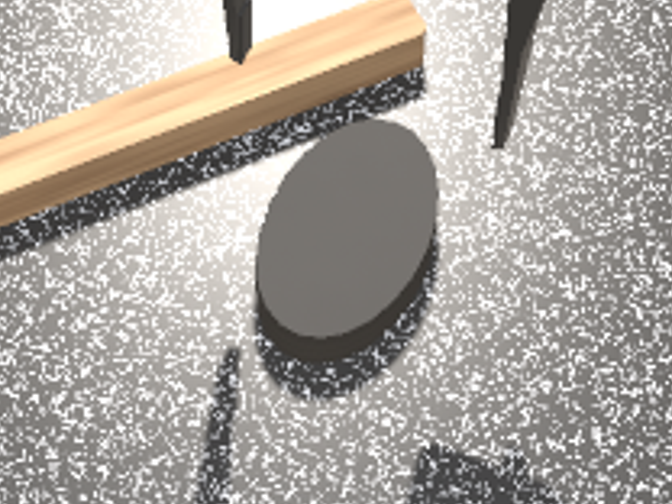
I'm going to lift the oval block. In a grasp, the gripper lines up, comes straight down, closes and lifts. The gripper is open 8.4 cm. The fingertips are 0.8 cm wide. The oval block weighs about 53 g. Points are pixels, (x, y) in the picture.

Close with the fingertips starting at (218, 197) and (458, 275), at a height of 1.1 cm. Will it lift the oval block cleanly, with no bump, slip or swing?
Yes.
